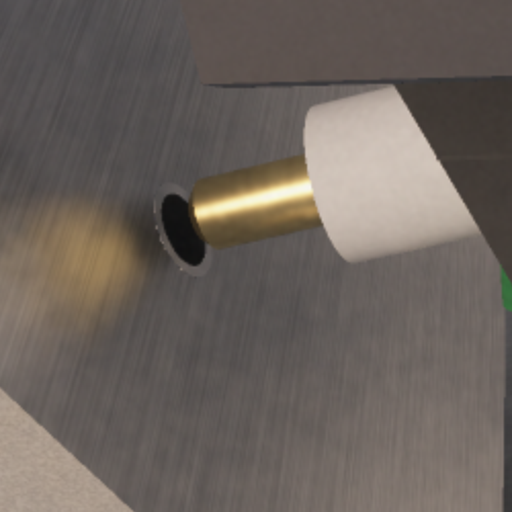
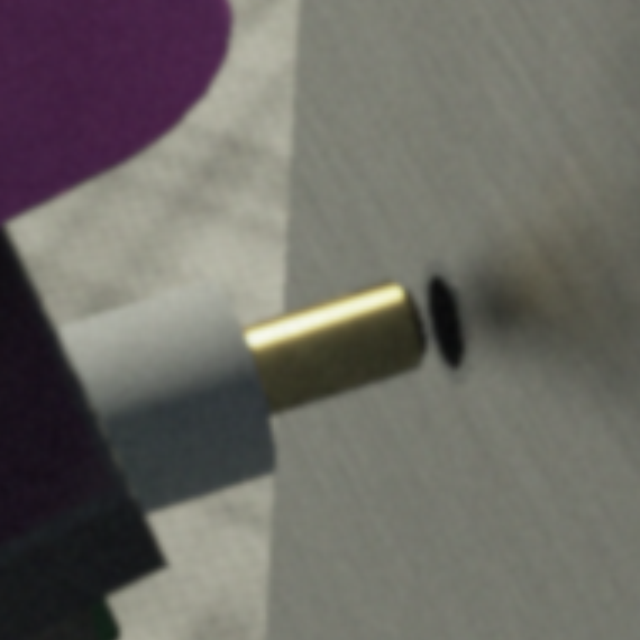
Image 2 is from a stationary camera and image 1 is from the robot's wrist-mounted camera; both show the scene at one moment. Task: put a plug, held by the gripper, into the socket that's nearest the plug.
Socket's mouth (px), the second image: (446, 322)
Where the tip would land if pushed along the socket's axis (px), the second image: (446, 314)
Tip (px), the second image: (415, 320)
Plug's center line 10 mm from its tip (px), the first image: (323, 187)
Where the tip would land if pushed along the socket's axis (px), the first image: (178, 224)
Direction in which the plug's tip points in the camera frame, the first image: [-0.96, 0.19, 0.19]
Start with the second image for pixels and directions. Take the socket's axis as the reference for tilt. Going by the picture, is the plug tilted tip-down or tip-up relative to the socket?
tip-up
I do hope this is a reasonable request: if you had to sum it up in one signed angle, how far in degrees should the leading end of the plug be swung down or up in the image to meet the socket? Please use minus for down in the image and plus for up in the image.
-6°
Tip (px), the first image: (200, 216)
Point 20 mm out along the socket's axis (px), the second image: (122, 391)
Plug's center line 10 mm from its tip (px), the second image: (255, 372)
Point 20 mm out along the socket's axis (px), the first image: (418, 148)
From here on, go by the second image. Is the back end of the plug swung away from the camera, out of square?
Yes
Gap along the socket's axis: 1.9 mm
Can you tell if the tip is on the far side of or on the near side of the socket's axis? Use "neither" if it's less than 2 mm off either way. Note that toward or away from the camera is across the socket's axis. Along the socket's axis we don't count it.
neither
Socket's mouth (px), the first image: (183, 229)
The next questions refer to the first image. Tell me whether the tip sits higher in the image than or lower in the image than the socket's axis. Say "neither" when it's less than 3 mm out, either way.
neither
